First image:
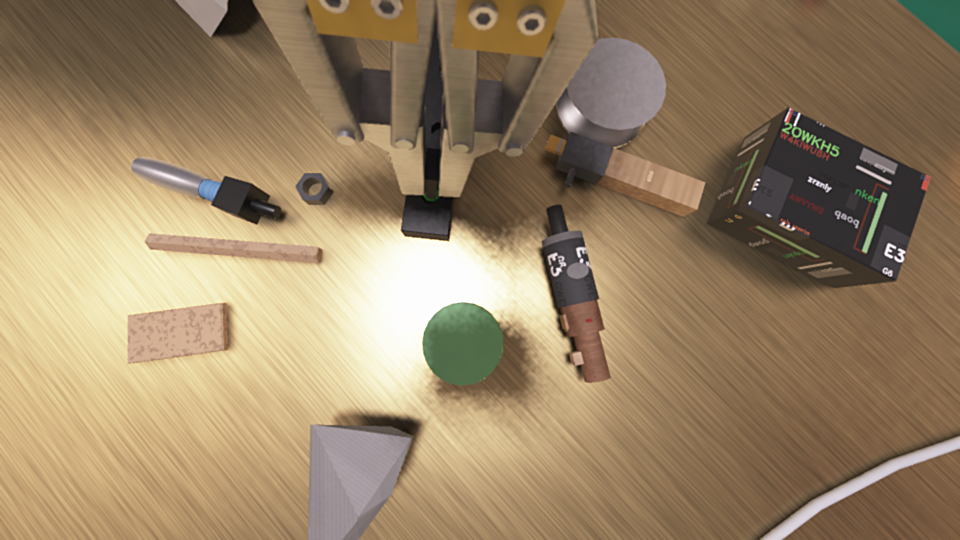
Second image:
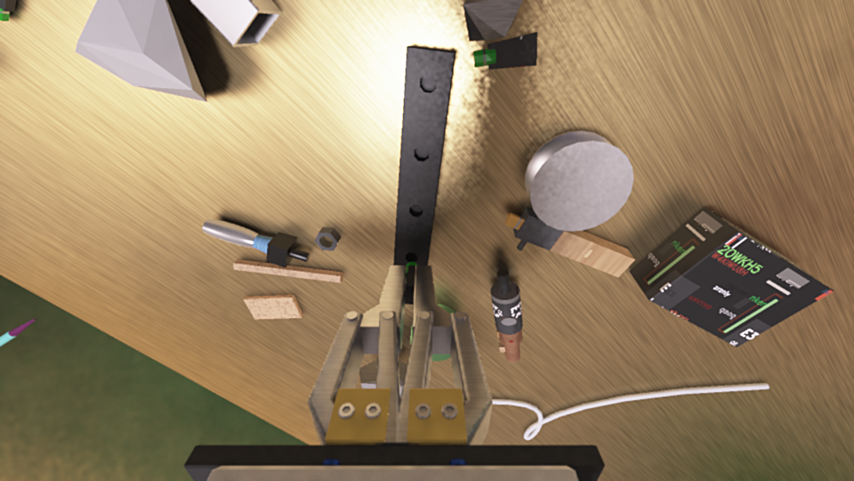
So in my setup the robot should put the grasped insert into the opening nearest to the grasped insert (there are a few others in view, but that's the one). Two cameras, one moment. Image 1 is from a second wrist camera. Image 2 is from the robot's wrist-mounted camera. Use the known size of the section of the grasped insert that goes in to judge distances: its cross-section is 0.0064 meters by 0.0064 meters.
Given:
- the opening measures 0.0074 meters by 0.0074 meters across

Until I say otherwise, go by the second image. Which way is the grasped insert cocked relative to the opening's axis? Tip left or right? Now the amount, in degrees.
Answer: Left, 5 degrees
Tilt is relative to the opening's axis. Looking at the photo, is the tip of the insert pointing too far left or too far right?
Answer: It's pointing too far left.
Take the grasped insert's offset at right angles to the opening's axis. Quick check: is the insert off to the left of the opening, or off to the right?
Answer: It's off to the right.
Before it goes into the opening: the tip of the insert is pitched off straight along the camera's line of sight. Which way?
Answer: Away from the lens
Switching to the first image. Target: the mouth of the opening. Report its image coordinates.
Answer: (430, 195)
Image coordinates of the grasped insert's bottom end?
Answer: (431, 194)
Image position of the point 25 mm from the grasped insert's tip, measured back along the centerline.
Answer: (432, 165)
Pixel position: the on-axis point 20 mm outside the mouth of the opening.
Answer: (425, 177)
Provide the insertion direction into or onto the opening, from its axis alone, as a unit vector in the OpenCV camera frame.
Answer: [-0.04, 0.16, 0.99]
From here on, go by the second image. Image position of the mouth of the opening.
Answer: (411, 257)
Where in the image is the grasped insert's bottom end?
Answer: (412, 266)
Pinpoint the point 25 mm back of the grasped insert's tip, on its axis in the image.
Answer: (410, 293)
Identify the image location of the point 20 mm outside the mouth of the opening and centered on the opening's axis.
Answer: (406, 278)
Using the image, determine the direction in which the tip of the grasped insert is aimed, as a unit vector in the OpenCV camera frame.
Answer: [0.00, -0.50, 0.87]
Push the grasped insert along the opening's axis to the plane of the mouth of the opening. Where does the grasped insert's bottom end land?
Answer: (413, 259)
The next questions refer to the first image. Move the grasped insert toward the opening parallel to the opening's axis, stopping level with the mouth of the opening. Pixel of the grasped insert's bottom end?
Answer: (432, 199)
